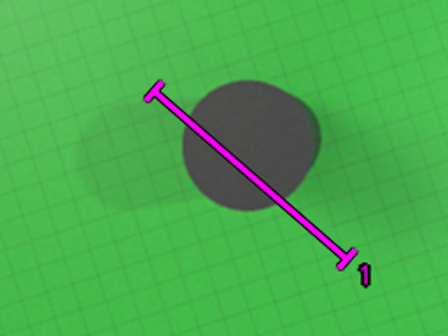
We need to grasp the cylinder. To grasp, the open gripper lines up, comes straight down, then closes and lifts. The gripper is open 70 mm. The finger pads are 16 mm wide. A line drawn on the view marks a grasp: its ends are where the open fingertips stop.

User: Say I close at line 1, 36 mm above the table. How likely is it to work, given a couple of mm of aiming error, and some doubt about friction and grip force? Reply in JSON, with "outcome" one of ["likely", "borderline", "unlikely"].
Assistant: {"outcome": "likely"}
